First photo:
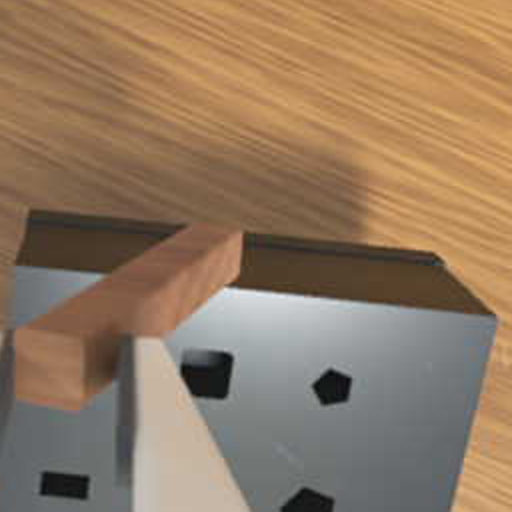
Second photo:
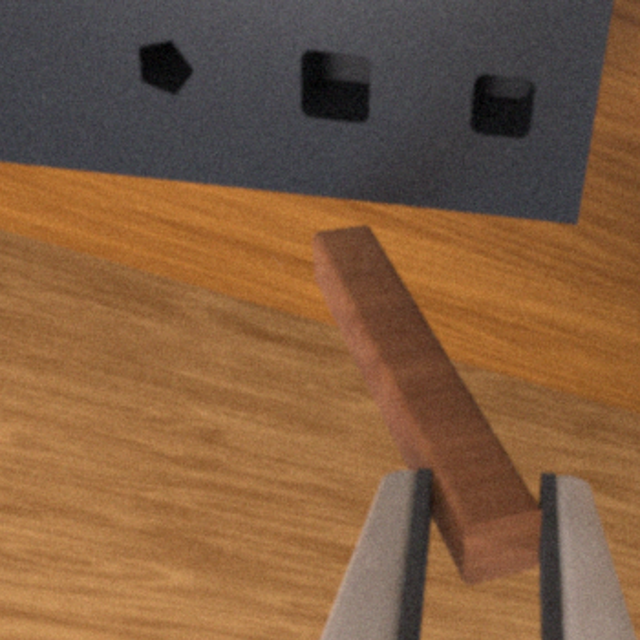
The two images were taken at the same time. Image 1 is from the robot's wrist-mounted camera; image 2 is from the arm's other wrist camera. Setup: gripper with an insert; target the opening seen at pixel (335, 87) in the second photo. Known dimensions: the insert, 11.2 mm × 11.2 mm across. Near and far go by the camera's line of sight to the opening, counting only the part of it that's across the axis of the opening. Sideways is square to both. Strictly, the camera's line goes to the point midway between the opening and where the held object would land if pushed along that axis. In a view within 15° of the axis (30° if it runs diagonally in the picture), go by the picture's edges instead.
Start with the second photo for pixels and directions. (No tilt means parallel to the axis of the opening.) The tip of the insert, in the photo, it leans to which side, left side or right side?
left
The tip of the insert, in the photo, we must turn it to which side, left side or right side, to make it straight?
right
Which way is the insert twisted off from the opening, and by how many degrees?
Counterclockwise, 4°
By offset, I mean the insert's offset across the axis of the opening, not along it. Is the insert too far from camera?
Yes
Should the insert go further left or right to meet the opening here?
left
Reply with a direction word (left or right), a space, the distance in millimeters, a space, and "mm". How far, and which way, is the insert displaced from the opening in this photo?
right 10.1 mm
